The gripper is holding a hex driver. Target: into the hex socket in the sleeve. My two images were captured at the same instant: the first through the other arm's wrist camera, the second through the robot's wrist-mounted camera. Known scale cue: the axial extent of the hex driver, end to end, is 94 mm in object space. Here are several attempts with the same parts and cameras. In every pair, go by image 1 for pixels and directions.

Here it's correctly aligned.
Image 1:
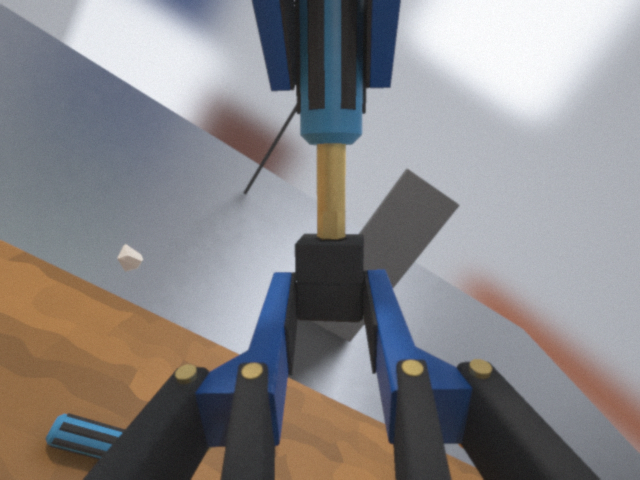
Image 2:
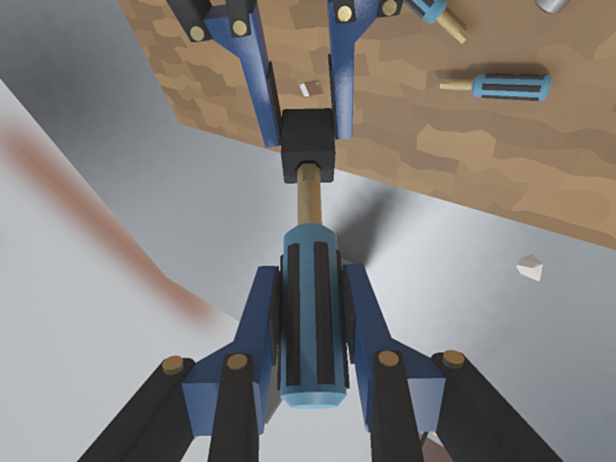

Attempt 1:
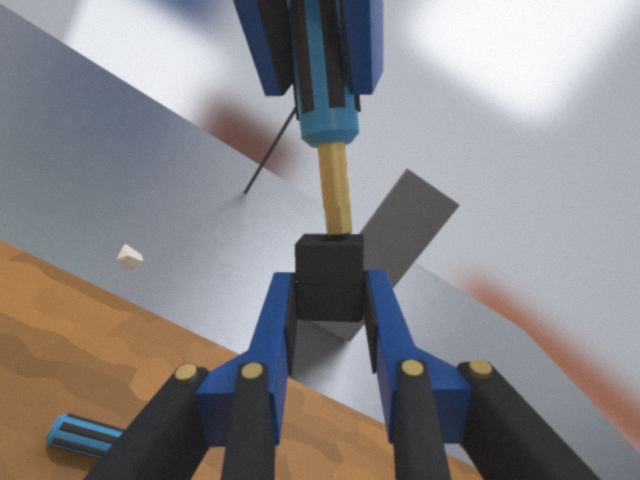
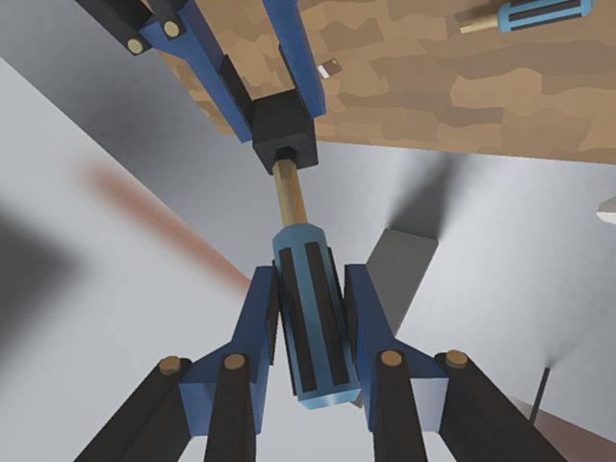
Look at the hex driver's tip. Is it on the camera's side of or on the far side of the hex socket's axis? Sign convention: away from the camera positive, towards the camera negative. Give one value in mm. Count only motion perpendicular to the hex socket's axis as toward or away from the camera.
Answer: 3.9
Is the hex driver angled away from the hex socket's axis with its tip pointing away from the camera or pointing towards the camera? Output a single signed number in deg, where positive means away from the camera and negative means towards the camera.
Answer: -5.3
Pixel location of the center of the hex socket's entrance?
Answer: (331, 238)
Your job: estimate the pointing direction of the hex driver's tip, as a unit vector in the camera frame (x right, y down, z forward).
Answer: [0.10, 0.99, 0.09]

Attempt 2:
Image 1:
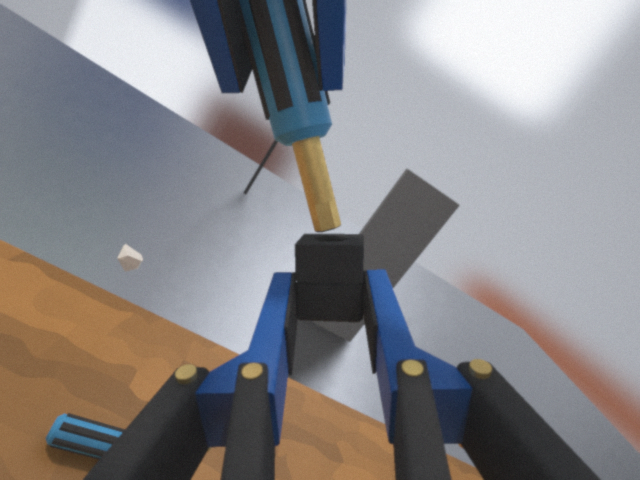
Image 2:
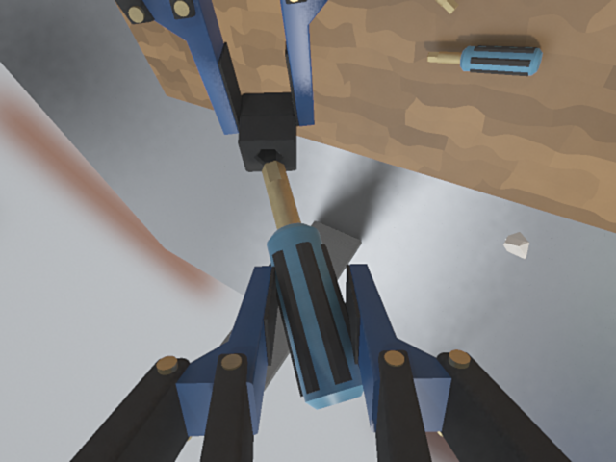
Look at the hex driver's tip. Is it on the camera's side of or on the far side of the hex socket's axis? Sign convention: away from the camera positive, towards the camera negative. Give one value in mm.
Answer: 3.1
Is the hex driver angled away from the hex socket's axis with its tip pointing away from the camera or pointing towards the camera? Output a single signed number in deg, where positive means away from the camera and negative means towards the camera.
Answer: -1.5
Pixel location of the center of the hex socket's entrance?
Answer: (331, 238)
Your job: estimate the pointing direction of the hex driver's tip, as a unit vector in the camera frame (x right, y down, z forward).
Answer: [0.25, 0.96, 0.15]

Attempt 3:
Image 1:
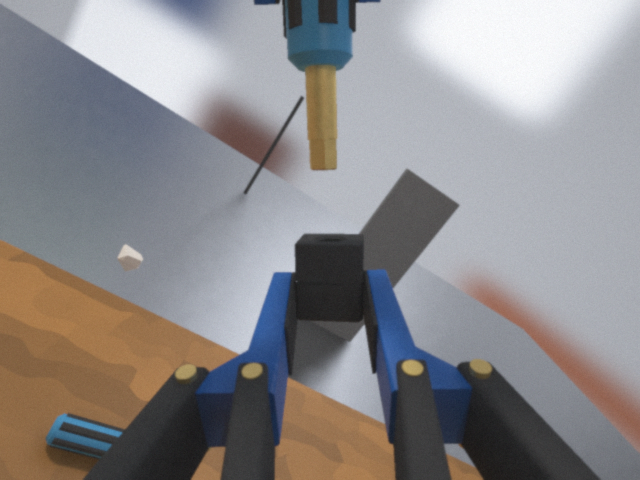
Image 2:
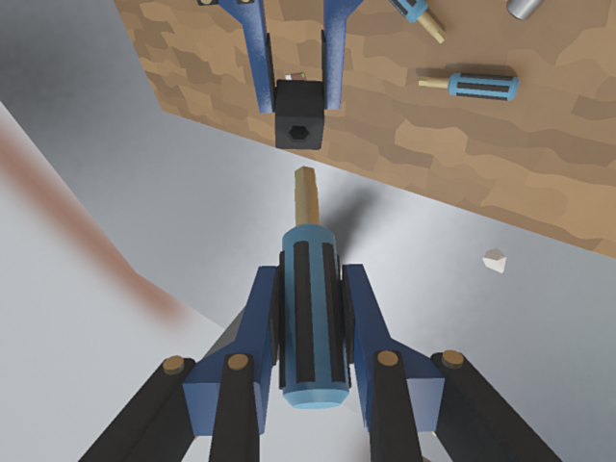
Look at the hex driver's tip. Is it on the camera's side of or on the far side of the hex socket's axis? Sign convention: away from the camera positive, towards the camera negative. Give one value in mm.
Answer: -0.6
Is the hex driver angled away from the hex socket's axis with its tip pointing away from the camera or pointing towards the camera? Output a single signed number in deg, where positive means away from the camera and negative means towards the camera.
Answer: 2.0
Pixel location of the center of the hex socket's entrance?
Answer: (331, 238)
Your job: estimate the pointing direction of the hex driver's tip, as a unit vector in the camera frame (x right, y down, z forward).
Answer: [0.03, 0.97, 0.22]

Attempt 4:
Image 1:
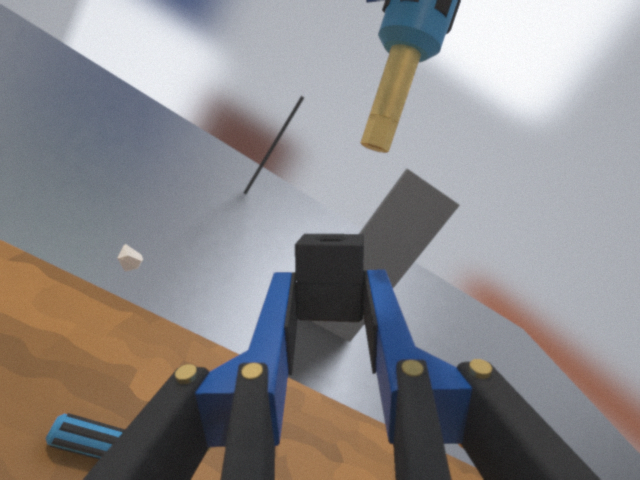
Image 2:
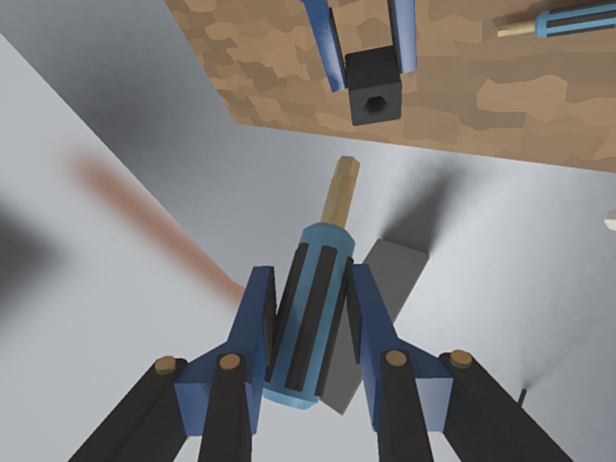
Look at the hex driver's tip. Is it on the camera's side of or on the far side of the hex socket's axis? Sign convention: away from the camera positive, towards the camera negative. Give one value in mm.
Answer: -1.1
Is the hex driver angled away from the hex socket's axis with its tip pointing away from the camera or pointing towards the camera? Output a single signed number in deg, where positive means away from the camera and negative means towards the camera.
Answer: -5.2
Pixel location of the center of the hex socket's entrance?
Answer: (331, 238)
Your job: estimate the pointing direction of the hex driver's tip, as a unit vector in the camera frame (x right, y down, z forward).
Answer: [-0.30, 0.95, 0.12]

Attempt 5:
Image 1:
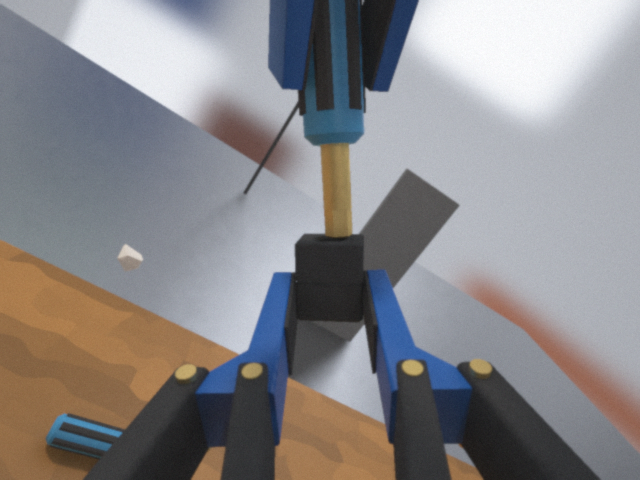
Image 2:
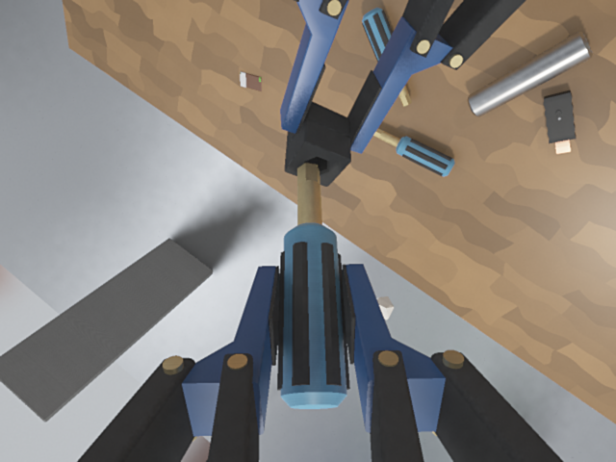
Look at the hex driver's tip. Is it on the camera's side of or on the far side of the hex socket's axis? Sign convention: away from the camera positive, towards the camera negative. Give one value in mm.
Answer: 2.7
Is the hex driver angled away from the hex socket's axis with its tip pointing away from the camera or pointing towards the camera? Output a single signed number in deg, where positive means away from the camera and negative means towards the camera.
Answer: -0.4
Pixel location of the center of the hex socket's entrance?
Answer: (331, 238)
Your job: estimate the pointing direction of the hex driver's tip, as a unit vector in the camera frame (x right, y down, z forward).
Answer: [0.06, 0.98, 0.18]
